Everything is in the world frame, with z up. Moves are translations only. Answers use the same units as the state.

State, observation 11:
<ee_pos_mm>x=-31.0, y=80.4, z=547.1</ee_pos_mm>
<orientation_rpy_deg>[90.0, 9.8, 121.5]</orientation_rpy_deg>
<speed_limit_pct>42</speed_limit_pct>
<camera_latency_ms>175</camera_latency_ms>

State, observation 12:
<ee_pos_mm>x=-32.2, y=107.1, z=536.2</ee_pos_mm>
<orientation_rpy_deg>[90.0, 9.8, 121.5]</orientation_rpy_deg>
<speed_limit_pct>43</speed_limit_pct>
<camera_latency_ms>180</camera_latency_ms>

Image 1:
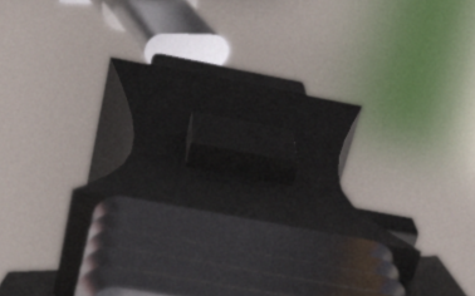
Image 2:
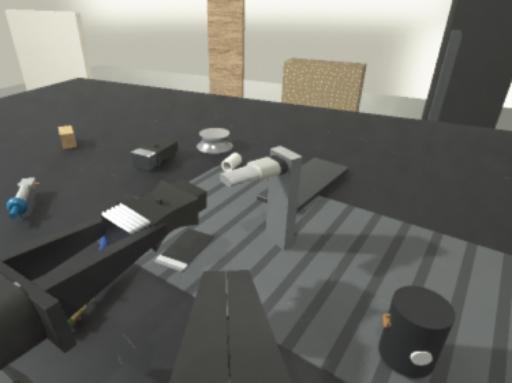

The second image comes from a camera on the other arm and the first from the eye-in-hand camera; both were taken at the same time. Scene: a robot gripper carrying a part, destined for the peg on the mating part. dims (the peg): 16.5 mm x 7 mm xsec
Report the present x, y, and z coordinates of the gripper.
x=-32.2, y=107.1, z=536.2

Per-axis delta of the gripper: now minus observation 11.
x=-1.2, y=26.7, z=-10.9
